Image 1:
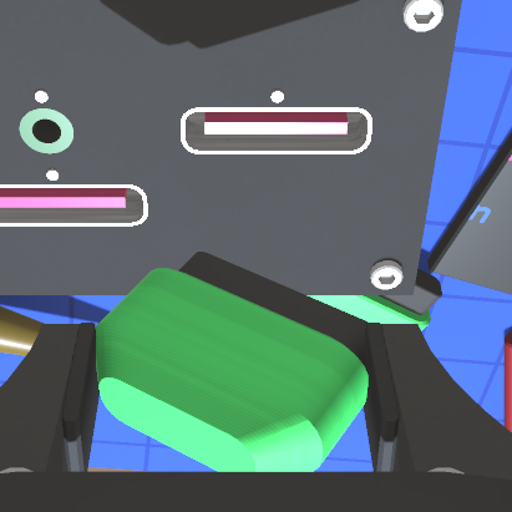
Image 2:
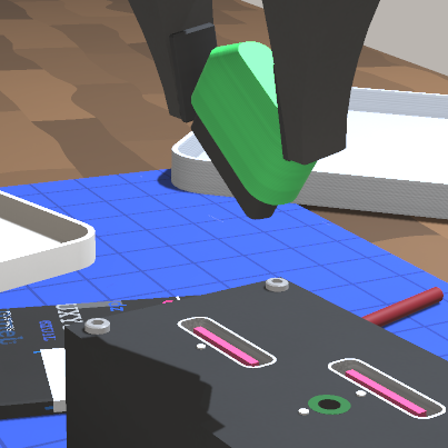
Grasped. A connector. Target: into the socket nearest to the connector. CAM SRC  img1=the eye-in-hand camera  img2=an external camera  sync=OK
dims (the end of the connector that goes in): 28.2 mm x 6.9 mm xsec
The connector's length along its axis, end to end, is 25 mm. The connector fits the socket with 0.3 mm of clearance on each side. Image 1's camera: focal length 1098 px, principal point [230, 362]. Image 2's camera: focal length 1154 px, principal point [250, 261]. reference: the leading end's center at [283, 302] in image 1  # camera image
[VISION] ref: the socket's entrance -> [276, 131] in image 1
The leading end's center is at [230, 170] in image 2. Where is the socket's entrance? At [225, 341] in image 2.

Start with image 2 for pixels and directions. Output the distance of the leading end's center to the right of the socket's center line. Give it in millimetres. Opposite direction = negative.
0.0

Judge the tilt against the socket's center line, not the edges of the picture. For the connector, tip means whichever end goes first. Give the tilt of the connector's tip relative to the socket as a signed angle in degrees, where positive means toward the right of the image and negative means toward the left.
-19.0°

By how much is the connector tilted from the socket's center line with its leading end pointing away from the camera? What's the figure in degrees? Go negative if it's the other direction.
26.9

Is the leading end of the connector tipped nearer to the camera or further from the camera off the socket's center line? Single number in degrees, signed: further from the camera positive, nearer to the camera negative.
26.9
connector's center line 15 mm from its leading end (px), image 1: [222, 374]
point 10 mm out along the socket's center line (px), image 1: [278, 169]
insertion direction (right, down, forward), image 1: [0.00, -0.73, 0.69]
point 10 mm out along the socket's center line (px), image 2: [226, 299]
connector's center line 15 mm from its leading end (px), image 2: [256, 118]
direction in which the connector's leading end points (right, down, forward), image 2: [-0.36, 0.64, 0.68]
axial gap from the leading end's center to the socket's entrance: 39.4 mm
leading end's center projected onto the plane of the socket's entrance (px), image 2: [225, 341]
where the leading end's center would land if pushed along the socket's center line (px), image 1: [274, 130]
